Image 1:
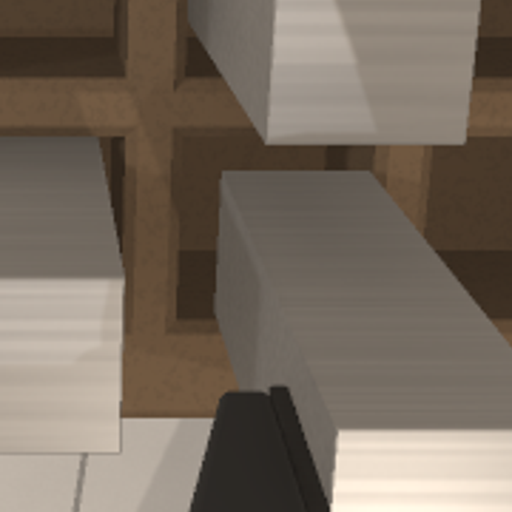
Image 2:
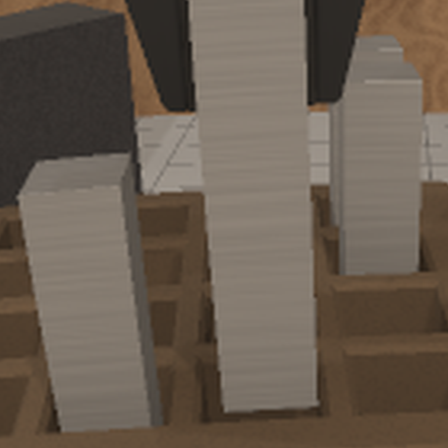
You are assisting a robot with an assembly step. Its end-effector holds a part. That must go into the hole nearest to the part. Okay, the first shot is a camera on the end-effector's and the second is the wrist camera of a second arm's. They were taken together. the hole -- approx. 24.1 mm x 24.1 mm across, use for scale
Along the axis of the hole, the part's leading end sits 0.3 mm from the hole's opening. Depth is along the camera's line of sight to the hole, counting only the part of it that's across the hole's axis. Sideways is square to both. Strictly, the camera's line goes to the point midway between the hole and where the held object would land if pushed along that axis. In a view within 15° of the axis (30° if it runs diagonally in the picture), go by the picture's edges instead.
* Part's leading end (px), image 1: x=290, y=242
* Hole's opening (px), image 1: x=275, y=233
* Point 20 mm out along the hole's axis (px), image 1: x=300, y=280
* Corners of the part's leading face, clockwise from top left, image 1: x=221, y=170, x=369, y=170, x=357, y=311, x=214, y=311
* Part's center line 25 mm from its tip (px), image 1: x=323, y=306
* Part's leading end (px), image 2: x=269, y=385
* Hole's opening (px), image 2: x=260, y=383
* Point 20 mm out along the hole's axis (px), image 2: x=254, y=296
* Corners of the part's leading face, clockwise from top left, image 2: x=225, y=364, x=312, y=359, x=317, y=407, x=223, y=412
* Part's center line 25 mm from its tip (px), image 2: x=262, y=274
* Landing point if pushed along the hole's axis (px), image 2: x=269, y=386
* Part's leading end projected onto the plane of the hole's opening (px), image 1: x=290, y=241
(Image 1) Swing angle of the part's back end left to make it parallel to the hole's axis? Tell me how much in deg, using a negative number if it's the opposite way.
0
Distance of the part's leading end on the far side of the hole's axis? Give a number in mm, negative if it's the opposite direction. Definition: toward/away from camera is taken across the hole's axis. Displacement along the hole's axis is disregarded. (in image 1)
2
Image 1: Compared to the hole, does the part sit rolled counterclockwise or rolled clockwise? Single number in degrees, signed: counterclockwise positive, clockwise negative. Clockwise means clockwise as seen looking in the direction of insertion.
0
